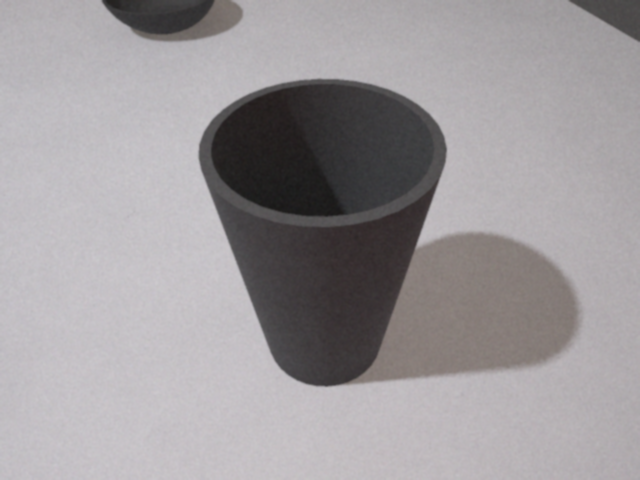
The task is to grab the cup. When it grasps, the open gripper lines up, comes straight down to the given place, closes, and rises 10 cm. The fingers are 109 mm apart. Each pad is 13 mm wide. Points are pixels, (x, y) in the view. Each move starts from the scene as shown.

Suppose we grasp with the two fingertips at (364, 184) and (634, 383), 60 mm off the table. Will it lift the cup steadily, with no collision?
No.

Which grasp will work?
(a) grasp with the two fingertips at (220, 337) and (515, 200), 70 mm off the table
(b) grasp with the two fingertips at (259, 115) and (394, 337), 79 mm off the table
(b)

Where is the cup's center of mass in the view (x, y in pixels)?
(323, 260)

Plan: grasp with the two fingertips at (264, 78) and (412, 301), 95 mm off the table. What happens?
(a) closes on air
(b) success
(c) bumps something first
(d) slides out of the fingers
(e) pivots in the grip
b

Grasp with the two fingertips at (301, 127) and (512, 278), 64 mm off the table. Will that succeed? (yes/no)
no

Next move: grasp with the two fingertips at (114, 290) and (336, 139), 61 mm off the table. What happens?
A finger catches its edge, and pushes it aside.

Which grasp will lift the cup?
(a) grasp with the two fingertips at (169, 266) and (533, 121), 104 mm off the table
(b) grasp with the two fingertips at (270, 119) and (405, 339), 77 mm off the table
(b)

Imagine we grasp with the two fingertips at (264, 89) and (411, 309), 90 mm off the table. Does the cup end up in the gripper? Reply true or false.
true

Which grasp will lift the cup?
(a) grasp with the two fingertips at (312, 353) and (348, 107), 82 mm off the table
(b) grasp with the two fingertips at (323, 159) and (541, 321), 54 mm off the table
(a)

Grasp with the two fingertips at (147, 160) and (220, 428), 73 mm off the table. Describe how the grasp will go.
The fingers miss it, and close on air.
